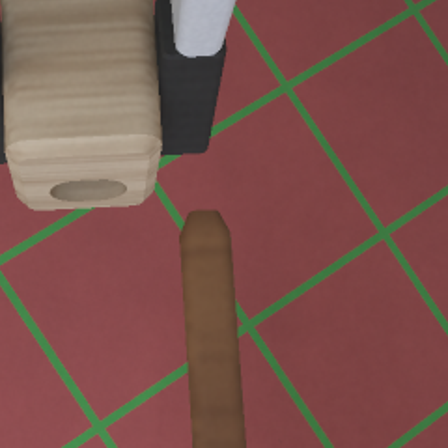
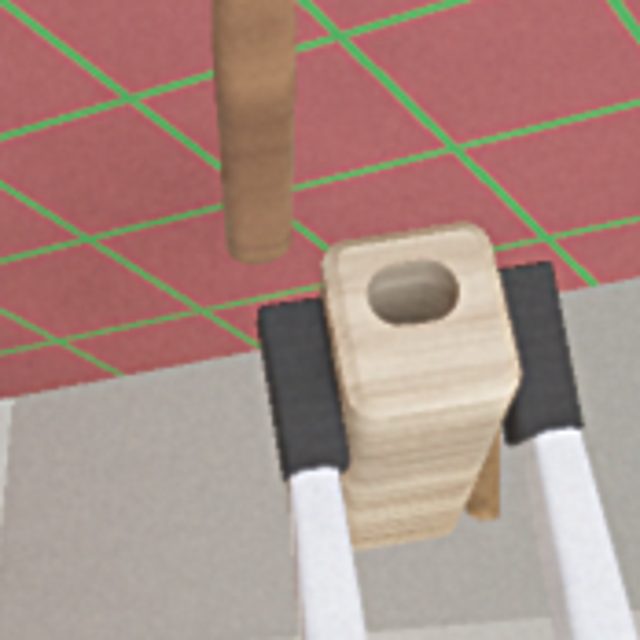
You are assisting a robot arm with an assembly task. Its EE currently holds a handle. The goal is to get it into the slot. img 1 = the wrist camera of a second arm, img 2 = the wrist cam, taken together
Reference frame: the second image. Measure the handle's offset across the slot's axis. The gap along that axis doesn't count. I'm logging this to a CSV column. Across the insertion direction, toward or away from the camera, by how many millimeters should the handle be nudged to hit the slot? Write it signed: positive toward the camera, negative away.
3.0
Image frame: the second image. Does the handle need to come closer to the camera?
Yes.
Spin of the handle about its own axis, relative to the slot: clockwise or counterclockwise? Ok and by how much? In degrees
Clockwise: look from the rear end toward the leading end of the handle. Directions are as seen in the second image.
1° clockwise
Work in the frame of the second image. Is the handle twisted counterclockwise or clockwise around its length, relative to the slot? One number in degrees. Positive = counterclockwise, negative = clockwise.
-1
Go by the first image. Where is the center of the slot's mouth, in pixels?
(88, 190)
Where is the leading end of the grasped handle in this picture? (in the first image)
(203, 213)
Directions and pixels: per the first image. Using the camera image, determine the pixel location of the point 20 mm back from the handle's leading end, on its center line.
(211, 324)
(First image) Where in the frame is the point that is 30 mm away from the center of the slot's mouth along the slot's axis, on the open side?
(96, 367)
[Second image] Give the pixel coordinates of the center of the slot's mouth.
(413, 292)
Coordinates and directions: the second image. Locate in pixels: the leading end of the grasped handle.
(259, 253)
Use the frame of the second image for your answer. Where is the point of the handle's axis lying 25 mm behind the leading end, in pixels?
(257, 172)
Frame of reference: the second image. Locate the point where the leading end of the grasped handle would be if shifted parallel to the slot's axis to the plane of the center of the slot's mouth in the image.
(259, 258)
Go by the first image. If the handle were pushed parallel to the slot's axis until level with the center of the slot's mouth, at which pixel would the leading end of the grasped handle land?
(202, 202)
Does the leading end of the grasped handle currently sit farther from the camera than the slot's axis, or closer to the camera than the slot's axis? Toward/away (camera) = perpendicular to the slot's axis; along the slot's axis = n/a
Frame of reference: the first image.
farther
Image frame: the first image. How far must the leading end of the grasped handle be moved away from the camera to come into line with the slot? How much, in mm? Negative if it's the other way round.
-10.1
